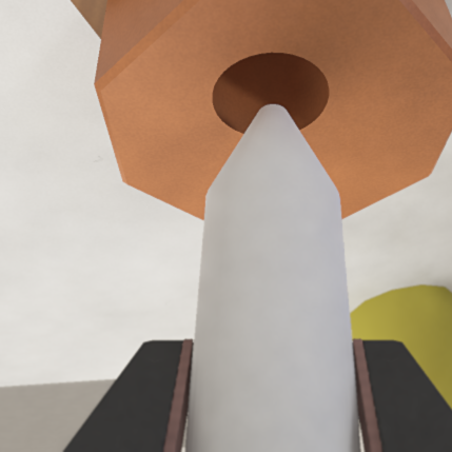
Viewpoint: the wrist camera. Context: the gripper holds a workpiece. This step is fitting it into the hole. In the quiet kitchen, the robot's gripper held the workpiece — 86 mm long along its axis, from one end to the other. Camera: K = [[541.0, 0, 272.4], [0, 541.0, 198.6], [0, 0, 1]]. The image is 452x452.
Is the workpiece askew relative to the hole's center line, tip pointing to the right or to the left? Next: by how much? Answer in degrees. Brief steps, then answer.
Tip at [272, 114]
50 mm back along its center line: [272, 319]
If it were straight, that would be at [292, 318]
The difference has a component of 20.0 px to the left
At about 5.53 px/mm, that's 20.0 / 5.53 = 3.6 mm
Its tail end leans asin(3.6 / 50) = 4° that way, so its tip points to the right
So: right, 4 degrees
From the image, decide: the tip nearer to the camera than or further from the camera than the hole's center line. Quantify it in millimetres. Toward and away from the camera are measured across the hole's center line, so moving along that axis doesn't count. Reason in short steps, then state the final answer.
Tip at [272, 114], hole at [270, 98]
Gap along the axis ≈ 8.9 mm
Pushed straight in, it lands at [270, 87]
Its miss has a component of 10.9 px nearer to the camera
Scale that way ≈ 2.96 px/mm
Offset = 10.9 / 2.96 = 3.7 mm
So: nearer, 3.7 mm
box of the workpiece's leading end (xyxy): [258, 104, 287, 124]
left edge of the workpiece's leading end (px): [258, 115]
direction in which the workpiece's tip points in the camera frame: [0.00, -0.83, 0.56]
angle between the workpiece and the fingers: 23 degrees
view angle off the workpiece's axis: 47 degrees
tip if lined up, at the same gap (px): [273, 125]
